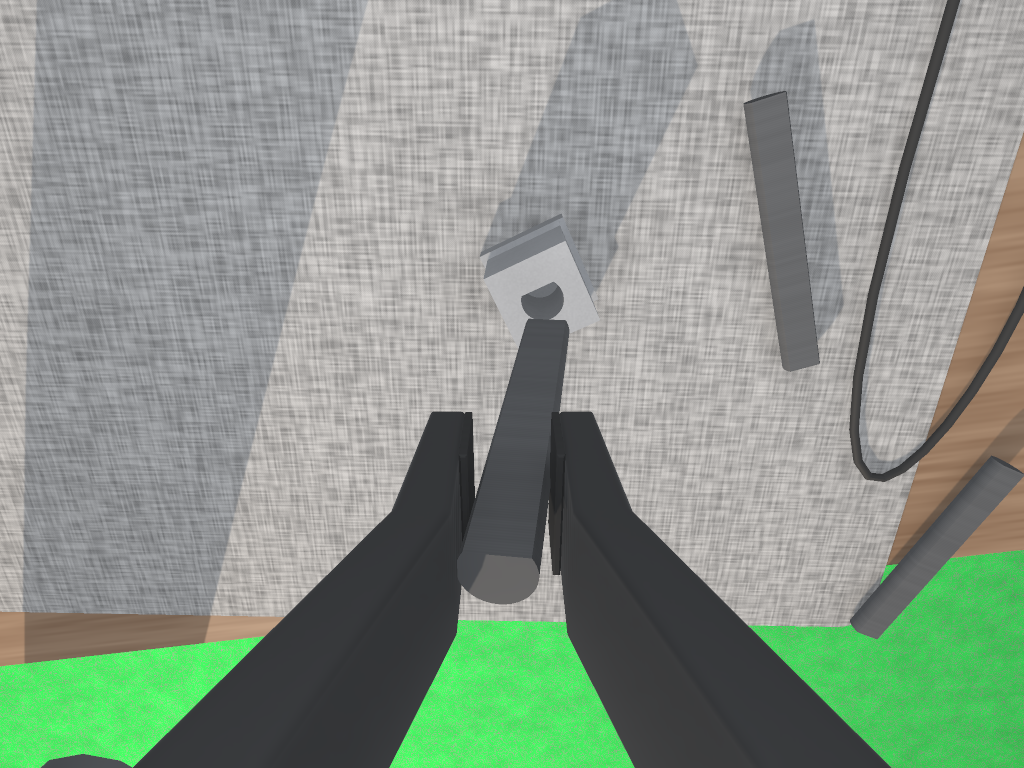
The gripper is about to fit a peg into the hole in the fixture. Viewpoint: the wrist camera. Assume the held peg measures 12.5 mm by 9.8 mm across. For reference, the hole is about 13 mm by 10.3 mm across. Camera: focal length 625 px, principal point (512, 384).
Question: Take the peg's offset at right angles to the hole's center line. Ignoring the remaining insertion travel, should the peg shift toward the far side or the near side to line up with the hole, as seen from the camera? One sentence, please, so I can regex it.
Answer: It should shift toward the near side.

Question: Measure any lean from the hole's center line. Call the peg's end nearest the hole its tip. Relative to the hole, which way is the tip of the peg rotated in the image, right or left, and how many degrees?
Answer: Right, 7.3 degrees

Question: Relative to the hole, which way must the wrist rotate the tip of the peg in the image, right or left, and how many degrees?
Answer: Left, 7.3 degrees

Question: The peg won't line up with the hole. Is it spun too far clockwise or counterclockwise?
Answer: It's spun 25.5° too far clockwise.

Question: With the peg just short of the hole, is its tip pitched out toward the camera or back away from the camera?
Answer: Out toward the camera
